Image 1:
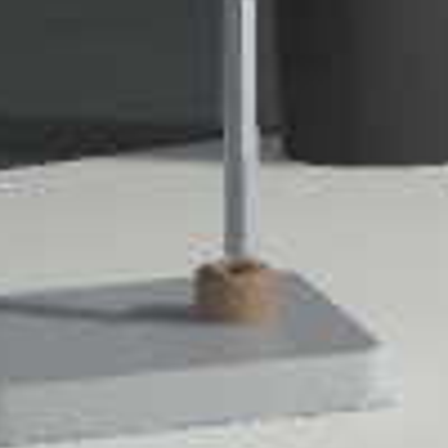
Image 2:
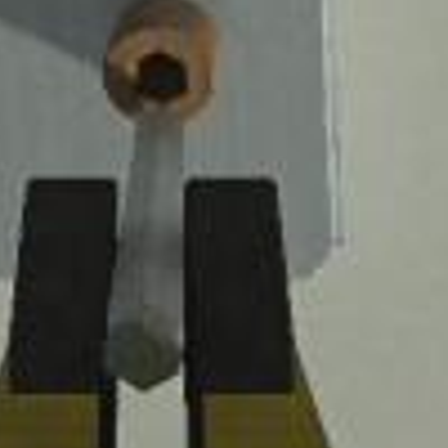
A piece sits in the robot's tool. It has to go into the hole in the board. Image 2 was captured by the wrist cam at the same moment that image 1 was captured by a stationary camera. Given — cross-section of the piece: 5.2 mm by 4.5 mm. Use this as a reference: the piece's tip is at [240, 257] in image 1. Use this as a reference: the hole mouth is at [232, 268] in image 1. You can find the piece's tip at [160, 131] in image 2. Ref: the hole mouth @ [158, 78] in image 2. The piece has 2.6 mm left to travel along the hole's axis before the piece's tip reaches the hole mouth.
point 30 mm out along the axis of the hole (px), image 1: [222, 68]
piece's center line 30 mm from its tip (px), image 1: [239, 54]
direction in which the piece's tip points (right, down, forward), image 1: [0.00, 1.00, 0.03]
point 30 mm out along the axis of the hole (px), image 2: [117, 237]
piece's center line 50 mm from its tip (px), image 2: [151, 252]
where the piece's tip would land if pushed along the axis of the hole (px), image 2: [163, 119]
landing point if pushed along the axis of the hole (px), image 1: [241, 274]
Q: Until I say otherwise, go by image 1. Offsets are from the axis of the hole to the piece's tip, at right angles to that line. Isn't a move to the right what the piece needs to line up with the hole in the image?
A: No
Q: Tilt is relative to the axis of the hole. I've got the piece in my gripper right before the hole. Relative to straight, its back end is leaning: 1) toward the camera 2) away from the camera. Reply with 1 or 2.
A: 2
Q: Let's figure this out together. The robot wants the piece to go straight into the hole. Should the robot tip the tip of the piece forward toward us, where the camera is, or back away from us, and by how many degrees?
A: Back away from us, 18 degrees.
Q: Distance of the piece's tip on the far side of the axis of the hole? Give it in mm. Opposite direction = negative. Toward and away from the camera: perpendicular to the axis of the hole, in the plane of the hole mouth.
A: -4.3
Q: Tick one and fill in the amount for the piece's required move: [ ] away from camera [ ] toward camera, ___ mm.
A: Away from camera, 4.3 mm
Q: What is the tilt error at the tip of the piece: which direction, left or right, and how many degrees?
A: Left, 2°
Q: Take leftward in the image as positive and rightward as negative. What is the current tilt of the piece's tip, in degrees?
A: 2°
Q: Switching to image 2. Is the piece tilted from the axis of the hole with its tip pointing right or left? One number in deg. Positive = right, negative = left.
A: -1
